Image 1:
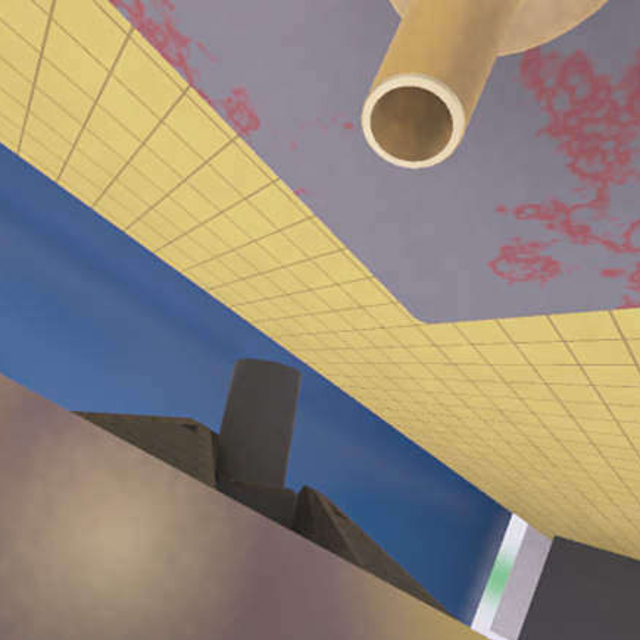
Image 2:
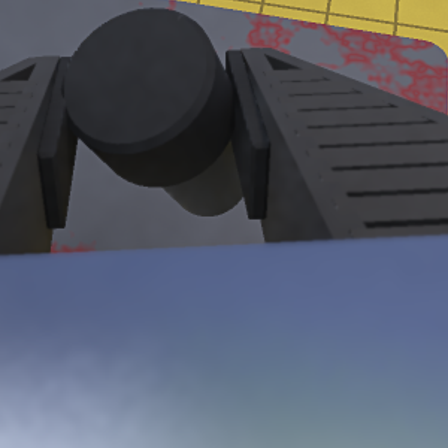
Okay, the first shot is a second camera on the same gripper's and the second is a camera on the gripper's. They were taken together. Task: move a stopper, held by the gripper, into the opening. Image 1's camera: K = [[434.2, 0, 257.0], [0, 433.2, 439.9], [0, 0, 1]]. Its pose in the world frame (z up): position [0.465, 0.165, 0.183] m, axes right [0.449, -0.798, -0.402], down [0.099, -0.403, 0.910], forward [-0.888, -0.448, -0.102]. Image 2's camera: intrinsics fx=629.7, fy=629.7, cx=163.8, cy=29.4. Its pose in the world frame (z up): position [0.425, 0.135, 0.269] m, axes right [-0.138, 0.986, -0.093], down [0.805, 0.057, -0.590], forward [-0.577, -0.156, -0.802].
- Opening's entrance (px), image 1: (409, 127)
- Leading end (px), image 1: (268, 368)
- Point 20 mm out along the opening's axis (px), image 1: (373, 210)
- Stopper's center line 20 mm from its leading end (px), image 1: (251, 456)
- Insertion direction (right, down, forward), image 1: [0.40, -0.91, 0.10]
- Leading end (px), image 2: (209, 176)
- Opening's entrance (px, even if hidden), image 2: (212, 327)
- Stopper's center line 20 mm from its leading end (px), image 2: (177, 132)
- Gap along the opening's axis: 54 mm
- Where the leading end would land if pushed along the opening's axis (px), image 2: (217, 262)
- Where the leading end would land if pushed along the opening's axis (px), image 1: (360, 163)
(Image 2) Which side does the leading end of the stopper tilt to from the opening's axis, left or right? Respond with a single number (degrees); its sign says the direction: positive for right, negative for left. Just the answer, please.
+13
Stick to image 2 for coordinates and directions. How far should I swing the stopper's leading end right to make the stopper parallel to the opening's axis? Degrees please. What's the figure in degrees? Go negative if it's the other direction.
-13
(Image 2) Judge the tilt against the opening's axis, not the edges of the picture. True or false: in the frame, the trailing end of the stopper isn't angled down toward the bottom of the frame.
False
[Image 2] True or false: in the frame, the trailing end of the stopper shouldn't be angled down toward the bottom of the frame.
True
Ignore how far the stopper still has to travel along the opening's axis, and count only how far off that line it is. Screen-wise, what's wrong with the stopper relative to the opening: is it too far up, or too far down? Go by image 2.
It's too far up on the screen.
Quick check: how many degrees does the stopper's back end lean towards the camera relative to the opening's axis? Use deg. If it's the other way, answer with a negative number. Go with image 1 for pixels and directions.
-2
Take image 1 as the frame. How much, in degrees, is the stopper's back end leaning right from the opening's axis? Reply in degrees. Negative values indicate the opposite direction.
+13
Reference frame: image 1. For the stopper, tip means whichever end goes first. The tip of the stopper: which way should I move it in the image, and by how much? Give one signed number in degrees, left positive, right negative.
-13°
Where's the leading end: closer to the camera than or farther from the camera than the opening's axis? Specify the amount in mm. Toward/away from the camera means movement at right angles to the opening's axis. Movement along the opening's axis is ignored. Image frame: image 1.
14 mm farther
